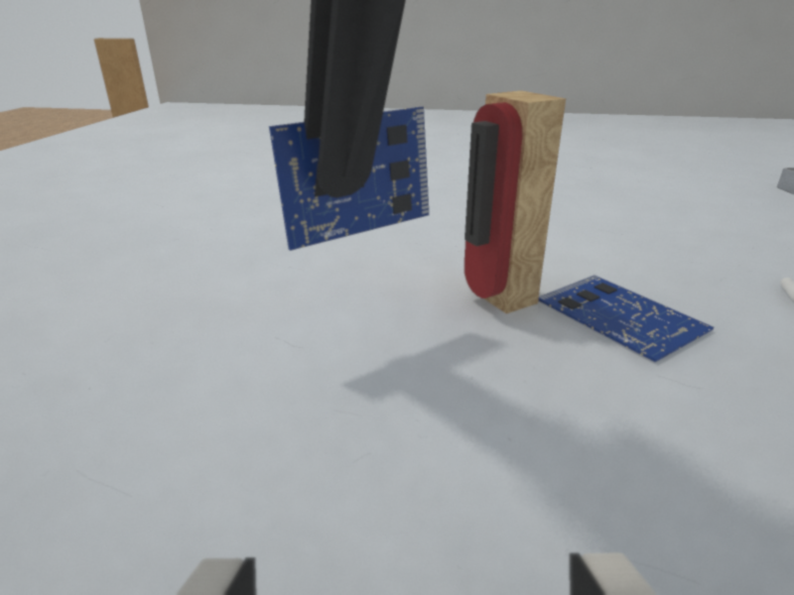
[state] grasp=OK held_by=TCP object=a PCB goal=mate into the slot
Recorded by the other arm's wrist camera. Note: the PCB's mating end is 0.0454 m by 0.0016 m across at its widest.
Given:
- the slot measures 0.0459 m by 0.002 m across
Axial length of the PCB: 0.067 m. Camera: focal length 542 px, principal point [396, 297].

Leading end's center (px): [425, 162]
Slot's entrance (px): [474, 187]
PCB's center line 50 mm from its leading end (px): [320, 183]
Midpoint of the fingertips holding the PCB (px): [334, 185]
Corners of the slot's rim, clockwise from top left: [476, 133], [479, 134], [472, 236], [469, 234]
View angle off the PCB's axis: 53.9°
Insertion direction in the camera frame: [0.86, -0.24, 0.44]
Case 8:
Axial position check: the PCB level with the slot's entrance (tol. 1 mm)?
No
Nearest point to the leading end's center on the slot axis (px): [435, 194]
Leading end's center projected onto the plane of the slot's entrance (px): [465, 156]
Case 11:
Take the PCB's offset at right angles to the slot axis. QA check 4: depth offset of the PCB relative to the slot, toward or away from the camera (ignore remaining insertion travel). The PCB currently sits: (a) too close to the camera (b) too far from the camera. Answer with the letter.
b
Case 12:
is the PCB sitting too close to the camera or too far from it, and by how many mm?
too far from the camera, 3.4 mm
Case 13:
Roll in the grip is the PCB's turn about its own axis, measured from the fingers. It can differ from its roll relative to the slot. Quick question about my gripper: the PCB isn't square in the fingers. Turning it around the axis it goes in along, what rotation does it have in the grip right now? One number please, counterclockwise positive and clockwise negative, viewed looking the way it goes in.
26.8°
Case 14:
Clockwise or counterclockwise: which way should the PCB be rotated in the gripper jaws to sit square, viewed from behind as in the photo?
Clockwise
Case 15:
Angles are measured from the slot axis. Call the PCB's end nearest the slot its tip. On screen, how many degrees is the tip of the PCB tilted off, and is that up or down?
1.6°, up
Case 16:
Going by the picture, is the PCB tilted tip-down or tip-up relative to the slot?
tip-up
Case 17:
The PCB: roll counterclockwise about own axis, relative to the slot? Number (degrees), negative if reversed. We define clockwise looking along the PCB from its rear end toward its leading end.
6.8
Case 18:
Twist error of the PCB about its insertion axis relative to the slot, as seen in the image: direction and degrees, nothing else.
counterclockwise 6.8°
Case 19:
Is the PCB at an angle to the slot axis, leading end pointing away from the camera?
Yes
